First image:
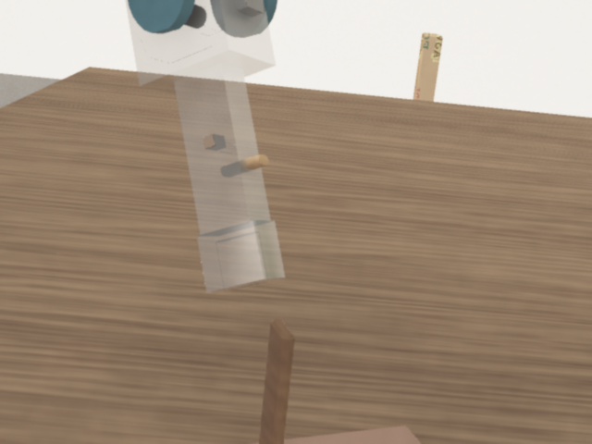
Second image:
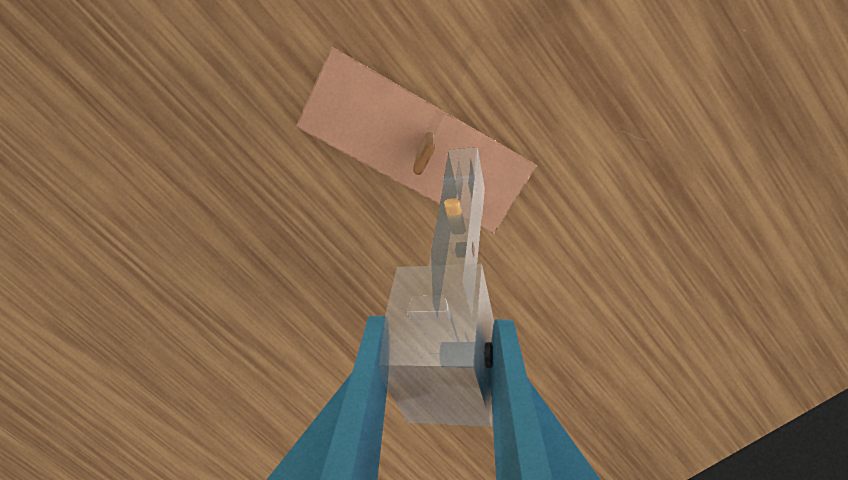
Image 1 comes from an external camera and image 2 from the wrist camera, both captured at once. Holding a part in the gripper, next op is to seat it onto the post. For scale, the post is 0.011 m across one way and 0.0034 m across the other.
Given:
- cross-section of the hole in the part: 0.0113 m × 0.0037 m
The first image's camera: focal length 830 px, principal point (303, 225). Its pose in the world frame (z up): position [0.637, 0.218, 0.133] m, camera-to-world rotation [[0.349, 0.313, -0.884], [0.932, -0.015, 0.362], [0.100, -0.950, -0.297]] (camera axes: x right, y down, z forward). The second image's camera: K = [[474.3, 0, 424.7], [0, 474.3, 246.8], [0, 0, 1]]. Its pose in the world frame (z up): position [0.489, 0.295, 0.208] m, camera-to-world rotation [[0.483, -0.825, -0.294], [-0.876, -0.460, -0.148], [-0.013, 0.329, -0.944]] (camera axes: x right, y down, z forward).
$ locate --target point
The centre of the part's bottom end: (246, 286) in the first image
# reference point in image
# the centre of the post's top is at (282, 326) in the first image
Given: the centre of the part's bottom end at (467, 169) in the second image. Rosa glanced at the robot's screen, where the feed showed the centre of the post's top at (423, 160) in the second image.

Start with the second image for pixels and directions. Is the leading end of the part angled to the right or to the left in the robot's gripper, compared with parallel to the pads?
Right
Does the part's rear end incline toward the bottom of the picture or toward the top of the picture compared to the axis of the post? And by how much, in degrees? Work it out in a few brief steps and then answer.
Leading end at (467, 169)
50 mm back along its center line: (449, 303)
If it were straight, that would be at (484, 212)
The difference has a component of 101.1 px toward the bottom of the picture
At about 4.28 px/mm, that's 101.1 / 4.28 = 23.6 mm
Its rear end leans asin(23.6 / 50) = 28° that way, so its leading end points toward the top of the picture
So: 28 degrees down
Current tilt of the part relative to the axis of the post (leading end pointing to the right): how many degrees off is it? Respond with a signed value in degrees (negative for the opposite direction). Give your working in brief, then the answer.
Leading end at (467, 169)
50 mm back along its center line: (449, 303)
If it were straight, that would be at (484, 212)
The difference has a component of 30.2 px to the left
At about 4.57 px/mm, that's 30.2 / 4.57 = 6.6 mm
Its rear end leans asin(6.6 / 50) = 8° that way, so its leading end points to the right
So: 8
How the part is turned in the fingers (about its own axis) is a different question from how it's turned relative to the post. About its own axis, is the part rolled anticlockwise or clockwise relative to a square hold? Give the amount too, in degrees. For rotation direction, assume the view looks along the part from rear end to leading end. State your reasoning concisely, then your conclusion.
Across its leading end, its midline runs from (453, 171) to (481, 168)
Square in the fingers, that would run from (452, 168) to (481, 170)
So it's rolled about 12° anticlockwise
So: 12 degrees anticlockwise
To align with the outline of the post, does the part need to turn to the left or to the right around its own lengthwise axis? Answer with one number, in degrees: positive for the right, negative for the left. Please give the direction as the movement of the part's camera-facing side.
40
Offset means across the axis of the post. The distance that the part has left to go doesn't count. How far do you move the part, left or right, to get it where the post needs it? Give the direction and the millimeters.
13.4 mm left
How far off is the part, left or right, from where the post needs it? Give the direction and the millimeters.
13.4 mm right
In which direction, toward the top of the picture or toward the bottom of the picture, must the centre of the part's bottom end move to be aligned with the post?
Up
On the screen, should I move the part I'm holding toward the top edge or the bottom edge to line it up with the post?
top
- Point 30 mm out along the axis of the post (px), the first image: (295, 207)
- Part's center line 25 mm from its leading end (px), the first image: (226, 177)
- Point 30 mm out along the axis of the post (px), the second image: (421, 177)
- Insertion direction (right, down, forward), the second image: [0.01, -0.33, 0.94]
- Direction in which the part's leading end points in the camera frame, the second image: [0.14, -0.73, 0.67]
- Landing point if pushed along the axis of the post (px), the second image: (464, 162)
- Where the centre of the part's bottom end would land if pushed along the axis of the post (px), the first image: (241, 340)
